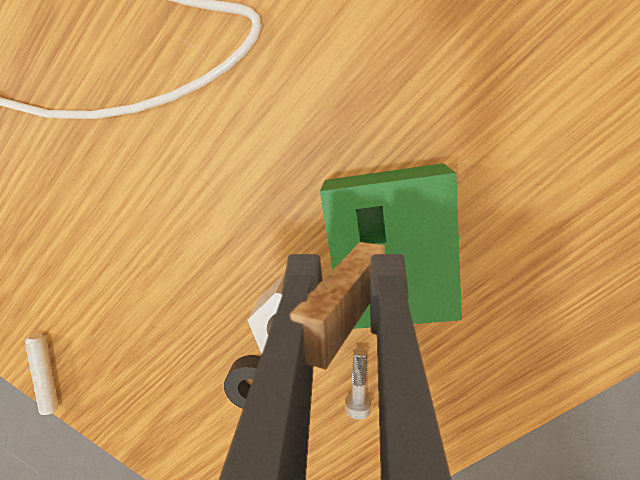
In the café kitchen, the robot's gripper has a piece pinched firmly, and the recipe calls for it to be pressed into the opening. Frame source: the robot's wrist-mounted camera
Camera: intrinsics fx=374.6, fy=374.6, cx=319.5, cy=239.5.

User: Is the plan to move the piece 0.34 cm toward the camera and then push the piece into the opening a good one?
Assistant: Not yet. Swing the piece's back end 20 degrees right, pivoting on its tip. Roll it 7 degrees counterclockwise, as seen from its back end. Then make that move, and guide it straight in.
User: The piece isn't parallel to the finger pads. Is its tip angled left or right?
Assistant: Right
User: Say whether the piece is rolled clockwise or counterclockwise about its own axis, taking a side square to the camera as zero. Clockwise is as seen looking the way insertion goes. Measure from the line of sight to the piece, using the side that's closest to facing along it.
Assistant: Counterclockwise
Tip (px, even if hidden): (372, 261)
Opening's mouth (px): (371, 226)
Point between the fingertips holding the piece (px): (346, 275)
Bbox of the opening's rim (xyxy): [355, 205, 386, 245]
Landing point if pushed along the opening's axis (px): (370, 233)
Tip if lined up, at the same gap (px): (373, 252)
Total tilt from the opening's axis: 20 degrees
